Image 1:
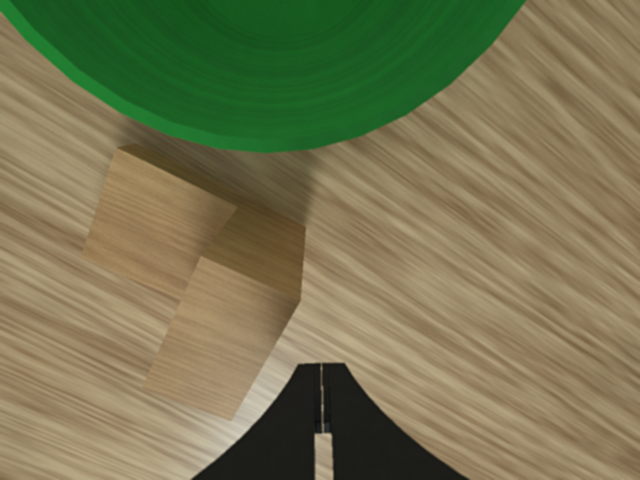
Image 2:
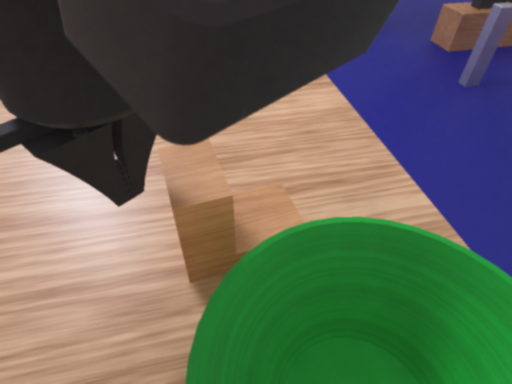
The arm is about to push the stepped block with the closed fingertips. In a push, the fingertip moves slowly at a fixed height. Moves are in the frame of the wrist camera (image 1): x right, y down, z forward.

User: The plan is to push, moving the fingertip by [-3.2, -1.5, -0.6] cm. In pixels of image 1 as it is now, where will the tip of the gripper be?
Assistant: [226, 329]

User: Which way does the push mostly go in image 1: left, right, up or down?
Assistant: left

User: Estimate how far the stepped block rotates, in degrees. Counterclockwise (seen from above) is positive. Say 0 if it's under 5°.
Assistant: 0

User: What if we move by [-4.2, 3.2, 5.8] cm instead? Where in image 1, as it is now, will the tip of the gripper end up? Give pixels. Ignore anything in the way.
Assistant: [238, 389]

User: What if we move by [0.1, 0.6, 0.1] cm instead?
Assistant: [325, 385]
